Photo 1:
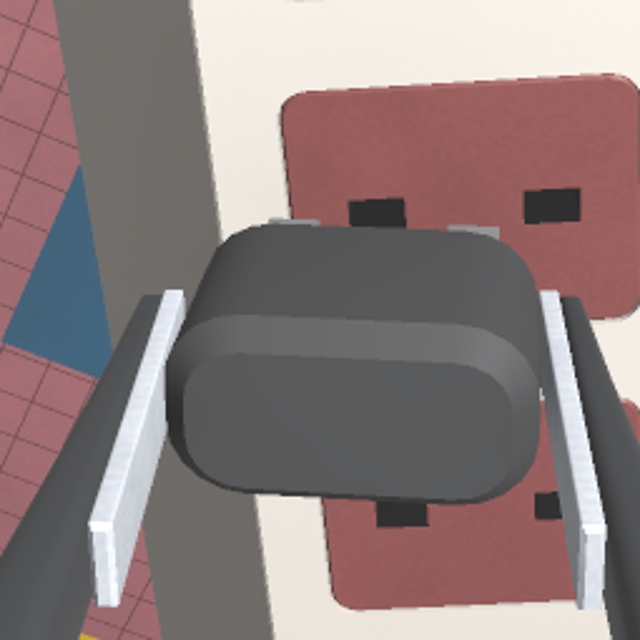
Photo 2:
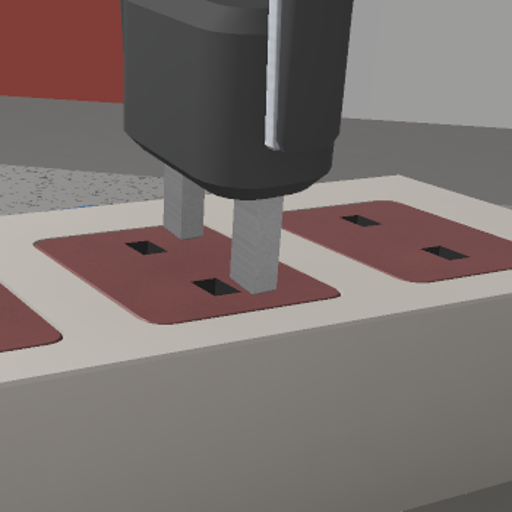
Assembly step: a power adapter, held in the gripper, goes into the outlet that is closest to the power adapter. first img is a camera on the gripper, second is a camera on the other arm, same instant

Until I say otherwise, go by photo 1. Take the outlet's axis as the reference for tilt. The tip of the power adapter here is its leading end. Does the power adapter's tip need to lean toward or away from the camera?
It needs to lean toward the camera.
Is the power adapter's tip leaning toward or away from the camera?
It's leaning away from the camera.
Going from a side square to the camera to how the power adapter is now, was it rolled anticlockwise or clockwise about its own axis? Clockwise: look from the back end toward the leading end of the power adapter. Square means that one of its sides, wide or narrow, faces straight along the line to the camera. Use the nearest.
anticlockwise
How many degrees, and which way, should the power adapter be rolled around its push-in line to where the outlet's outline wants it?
3.7° counterclockwise.
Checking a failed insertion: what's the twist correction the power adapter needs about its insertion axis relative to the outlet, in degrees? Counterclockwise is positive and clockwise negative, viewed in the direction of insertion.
3.7°
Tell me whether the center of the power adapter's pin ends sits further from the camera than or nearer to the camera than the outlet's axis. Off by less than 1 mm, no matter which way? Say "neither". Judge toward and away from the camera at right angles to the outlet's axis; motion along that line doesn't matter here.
neither
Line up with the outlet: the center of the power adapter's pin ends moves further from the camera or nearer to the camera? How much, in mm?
nearer, 1 mm
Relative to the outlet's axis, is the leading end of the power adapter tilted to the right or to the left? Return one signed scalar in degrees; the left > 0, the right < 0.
-4.4
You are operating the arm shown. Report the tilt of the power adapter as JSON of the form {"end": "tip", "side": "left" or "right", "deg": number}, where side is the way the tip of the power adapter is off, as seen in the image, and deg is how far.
{"end": "tip", "side": "right", "deg": 4.4}
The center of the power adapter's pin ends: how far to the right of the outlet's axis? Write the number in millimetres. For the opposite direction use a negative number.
-10
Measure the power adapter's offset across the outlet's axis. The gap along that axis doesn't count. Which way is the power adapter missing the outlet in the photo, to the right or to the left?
It's missing it to the left.
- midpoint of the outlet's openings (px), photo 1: (464, 211)
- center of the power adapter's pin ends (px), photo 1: (384, 235)
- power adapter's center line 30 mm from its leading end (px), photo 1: (357, 370)
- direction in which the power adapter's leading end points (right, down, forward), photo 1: [0.09, -0.30, 0.95]
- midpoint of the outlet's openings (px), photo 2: (178, 266)
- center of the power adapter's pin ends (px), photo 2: (215, 258)
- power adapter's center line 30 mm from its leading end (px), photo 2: (225, 61)
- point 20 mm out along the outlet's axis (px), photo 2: (186, 144)
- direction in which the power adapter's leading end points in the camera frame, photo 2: [0.03, 0.87, 0.49]
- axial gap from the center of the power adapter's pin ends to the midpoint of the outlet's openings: 4 mm
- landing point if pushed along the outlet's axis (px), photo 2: (213, 284)
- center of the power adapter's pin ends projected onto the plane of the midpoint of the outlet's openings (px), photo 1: (384, 217)
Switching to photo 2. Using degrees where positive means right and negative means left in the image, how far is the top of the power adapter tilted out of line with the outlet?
-1.9°
